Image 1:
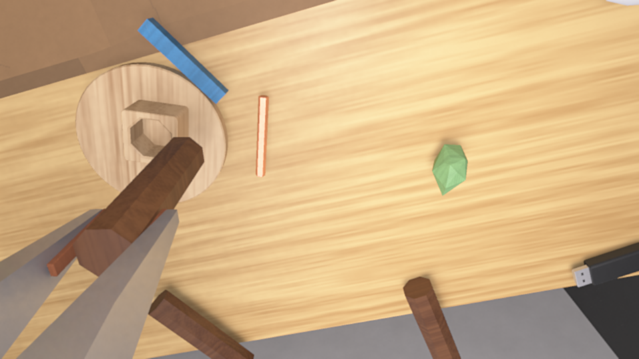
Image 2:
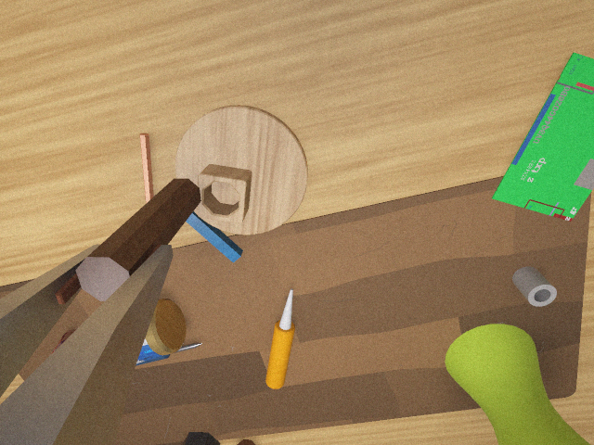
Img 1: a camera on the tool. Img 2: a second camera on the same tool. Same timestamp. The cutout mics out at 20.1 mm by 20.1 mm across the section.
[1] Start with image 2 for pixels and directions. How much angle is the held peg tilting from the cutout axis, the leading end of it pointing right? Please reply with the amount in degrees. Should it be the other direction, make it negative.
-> 0
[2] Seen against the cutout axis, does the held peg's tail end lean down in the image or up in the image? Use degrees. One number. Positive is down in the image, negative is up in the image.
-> 0
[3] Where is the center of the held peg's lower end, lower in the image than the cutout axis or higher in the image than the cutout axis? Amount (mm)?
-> Higher, 5 mm
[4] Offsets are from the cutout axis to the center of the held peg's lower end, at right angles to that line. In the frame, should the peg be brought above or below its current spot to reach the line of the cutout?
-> Below
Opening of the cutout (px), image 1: (150, 139)
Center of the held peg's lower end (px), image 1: (184, 154)
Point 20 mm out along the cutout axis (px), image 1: (133, 154)
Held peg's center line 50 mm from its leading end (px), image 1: (145, 204)
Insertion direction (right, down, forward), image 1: [0.00, -0.44, 0.90]
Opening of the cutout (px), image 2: (221, 199)
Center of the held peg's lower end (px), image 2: (183, 194)
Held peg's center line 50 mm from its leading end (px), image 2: (144, 237)
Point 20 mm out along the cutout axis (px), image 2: (211, 214)
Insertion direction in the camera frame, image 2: [0.05, -0.43, 0.90]
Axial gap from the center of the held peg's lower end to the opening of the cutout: 7 mm
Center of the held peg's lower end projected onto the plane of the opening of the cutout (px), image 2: (187, 190)
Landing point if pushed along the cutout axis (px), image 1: (188, 149)
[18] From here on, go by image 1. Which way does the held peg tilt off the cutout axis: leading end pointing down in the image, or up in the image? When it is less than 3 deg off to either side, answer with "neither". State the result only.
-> neither
